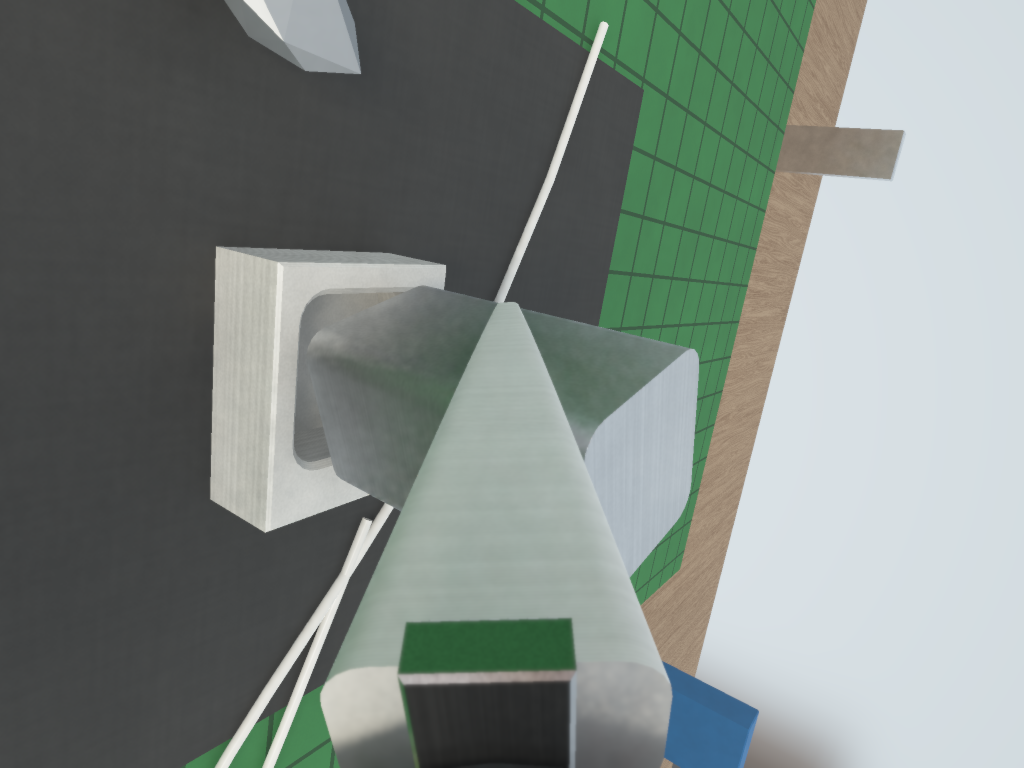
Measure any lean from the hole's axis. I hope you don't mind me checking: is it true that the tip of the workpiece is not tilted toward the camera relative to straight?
Yes

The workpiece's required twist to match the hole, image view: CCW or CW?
CW
